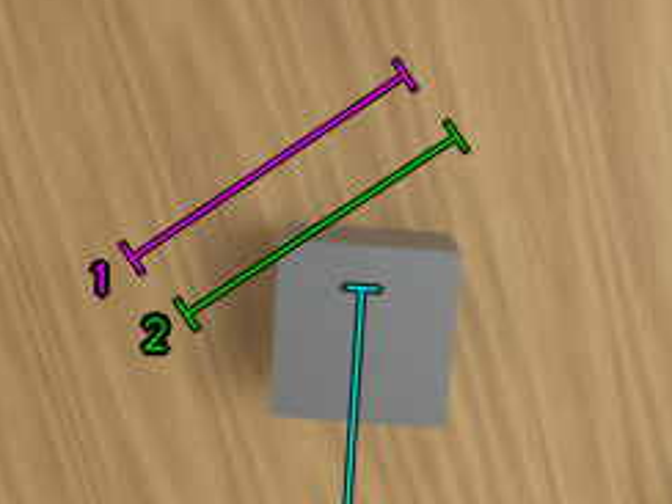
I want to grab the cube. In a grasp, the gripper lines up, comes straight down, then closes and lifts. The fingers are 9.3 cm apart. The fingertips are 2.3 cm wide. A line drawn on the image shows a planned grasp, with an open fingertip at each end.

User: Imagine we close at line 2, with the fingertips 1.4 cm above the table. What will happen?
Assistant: It slips out as the fingers close.
